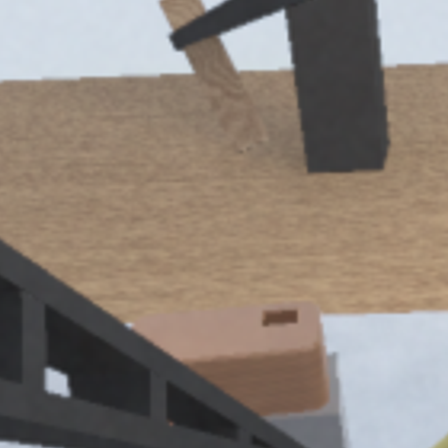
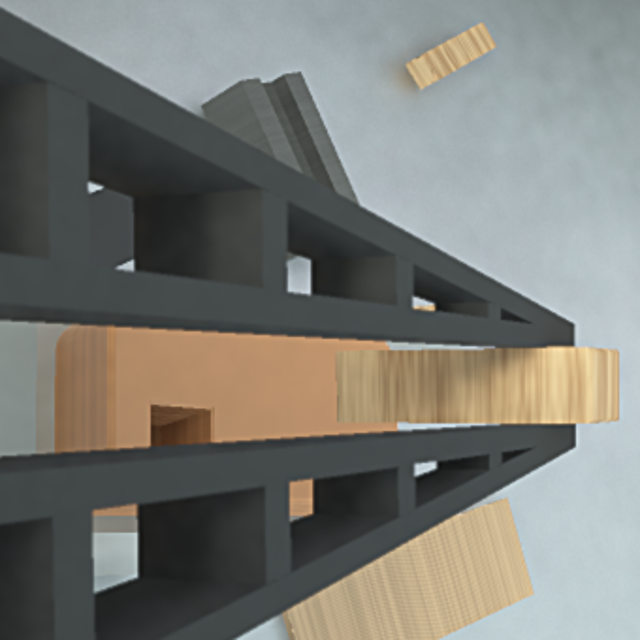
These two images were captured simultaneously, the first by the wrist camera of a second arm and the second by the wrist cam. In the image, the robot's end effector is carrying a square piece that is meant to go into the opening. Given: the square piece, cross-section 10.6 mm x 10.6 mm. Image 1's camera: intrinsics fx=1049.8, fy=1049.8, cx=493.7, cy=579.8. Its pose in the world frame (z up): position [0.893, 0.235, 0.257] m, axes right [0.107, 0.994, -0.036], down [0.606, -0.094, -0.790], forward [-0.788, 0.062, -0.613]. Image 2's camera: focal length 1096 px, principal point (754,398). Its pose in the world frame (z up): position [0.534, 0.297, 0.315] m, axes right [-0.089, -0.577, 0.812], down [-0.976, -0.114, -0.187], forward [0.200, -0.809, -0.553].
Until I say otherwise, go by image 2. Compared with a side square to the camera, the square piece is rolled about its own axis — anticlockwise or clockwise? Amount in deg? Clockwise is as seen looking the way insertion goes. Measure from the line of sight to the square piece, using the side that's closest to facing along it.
0.0°

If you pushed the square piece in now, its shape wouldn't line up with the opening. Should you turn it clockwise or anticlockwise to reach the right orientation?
Turn it clockwise.

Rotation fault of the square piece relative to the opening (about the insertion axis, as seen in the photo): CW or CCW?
CCW

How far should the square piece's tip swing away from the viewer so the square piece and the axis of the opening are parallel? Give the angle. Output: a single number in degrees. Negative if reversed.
15.7

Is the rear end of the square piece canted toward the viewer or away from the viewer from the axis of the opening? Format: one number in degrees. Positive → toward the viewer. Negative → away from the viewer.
-15.7

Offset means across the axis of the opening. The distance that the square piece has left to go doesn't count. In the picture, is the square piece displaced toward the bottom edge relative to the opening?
Yes

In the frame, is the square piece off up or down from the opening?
down

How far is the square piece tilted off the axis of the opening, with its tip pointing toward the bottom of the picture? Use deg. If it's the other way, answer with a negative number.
-14.9

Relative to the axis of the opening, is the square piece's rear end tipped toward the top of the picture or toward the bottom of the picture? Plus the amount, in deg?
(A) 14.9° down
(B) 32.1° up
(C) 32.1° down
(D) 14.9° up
A

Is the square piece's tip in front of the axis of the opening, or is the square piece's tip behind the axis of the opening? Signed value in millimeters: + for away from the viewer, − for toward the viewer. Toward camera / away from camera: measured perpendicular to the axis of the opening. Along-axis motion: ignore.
-0.8
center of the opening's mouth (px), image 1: (280,316)
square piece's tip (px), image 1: (252,145)
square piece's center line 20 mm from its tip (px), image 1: (216,74)
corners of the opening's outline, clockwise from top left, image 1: (263,311), (297,308), (297,322), (262,325)
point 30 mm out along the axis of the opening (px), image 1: (264,221)
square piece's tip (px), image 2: (356,386)
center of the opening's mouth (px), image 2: (183,436)
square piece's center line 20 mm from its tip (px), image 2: (473,386)
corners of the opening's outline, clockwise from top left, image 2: (152,404), (212,408), (213,467), (152,464)
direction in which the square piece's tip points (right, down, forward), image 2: [-0.96, 0.00, 0.27]
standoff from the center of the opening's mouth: 51.3 mm
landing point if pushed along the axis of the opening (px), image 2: (180,442)
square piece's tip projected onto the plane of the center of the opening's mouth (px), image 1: (281,315)

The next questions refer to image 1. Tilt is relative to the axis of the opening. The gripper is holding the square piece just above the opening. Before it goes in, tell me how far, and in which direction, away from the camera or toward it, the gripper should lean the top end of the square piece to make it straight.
10.8 degrees, toward the camera

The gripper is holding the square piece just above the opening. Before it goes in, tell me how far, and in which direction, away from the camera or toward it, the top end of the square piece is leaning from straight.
10.8 degrees, away from the camera

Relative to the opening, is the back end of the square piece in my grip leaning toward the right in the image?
No

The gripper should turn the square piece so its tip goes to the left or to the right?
So the tip goes to the left.
